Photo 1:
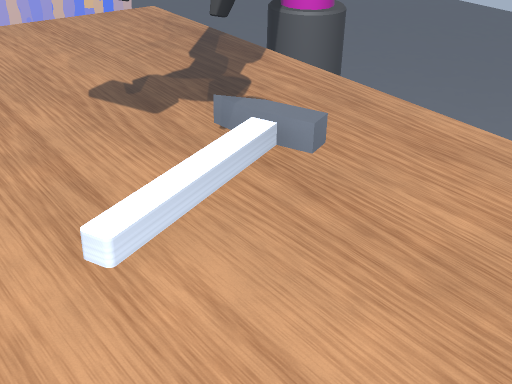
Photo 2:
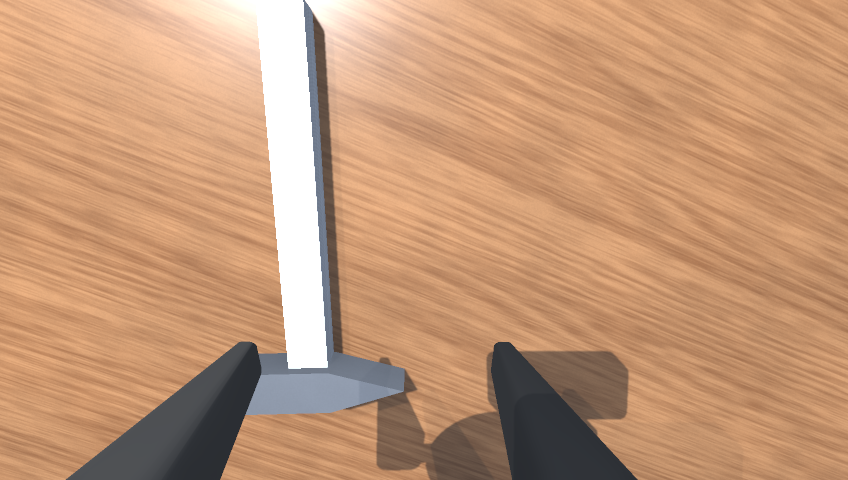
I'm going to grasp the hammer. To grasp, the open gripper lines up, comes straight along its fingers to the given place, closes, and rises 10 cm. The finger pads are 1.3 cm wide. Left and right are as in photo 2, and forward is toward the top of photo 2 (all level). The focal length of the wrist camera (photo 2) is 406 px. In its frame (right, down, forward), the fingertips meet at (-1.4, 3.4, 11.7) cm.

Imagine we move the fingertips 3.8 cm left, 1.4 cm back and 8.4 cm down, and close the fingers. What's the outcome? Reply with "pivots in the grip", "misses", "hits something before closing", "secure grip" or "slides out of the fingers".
secure grip

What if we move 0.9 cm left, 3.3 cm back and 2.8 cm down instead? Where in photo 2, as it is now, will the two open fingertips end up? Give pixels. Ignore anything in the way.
(270, 401) and (451, 400)

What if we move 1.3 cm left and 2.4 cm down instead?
(246, 323) and (442, 324)

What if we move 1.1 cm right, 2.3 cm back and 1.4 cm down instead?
(315, 399) and (515, 399)
